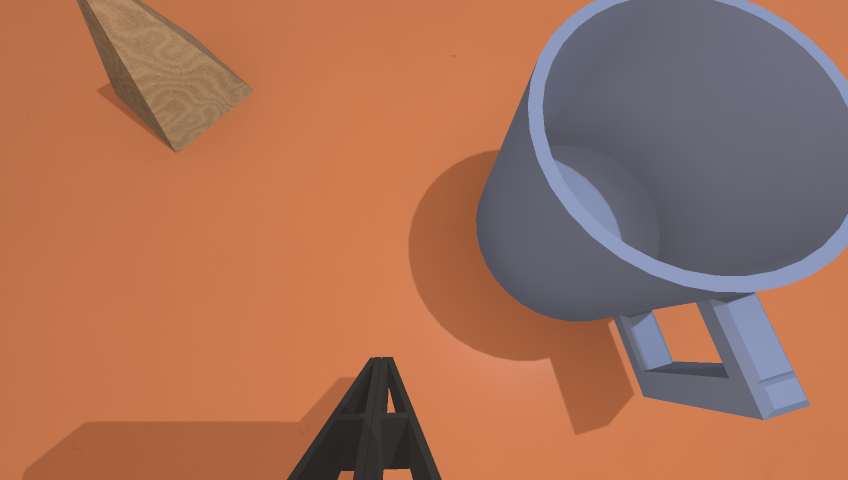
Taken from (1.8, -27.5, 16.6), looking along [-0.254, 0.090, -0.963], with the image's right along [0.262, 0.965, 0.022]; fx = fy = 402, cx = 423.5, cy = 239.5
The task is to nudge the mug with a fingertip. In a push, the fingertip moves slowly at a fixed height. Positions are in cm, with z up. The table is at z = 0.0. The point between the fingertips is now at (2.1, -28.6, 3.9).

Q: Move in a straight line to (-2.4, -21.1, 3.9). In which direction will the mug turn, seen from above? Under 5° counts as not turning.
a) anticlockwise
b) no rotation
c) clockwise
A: c
